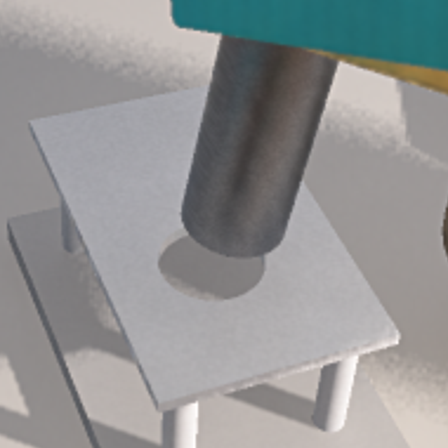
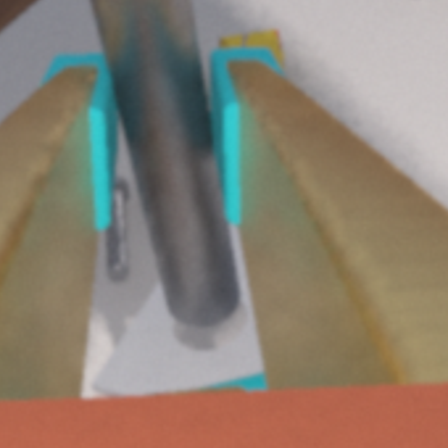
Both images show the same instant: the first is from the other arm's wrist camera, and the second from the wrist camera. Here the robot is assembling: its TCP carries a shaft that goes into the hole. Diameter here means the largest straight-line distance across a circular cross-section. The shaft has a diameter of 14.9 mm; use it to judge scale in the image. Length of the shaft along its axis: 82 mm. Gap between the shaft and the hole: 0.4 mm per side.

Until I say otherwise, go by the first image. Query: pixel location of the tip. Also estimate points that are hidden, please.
(231, 226)
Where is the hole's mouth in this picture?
(211, 260)
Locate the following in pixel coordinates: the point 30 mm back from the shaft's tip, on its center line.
(277, 56)
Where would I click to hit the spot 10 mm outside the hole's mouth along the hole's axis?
(215, 211)
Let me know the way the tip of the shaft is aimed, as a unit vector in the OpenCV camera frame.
[-0.22, 0.68, 0.69]
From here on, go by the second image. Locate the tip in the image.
(204, 301)
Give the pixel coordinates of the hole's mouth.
(209, 320)
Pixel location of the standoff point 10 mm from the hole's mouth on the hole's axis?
(198, 286)
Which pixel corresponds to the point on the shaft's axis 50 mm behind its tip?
(163, 107)
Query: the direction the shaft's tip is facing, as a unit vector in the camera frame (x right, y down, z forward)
[0.15, 0.77, 0.62]
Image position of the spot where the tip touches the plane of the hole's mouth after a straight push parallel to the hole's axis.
(213, 329)
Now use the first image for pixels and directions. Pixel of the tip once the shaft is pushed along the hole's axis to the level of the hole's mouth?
(228, 266)
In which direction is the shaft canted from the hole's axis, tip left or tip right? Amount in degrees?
left, 7 degrees
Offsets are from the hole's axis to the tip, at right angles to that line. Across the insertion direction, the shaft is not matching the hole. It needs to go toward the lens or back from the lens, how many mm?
Back from the lens, 1 mm.
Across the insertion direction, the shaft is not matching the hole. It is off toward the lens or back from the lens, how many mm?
Toward the lens, 1 mm.
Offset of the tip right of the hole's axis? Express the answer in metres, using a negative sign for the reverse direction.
0.002
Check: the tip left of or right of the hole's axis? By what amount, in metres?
right, 0.002 m
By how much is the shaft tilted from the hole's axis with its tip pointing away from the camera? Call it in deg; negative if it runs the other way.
-1
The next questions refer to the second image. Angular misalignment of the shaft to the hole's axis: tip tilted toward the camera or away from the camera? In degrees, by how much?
away, 6 degrees
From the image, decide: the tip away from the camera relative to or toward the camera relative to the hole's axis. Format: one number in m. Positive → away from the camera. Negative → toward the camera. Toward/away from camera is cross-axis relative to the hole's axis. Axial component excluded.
-0.003
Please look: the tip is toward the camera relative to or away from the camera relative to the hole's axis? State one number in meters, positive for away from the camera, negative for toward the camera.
-0.003
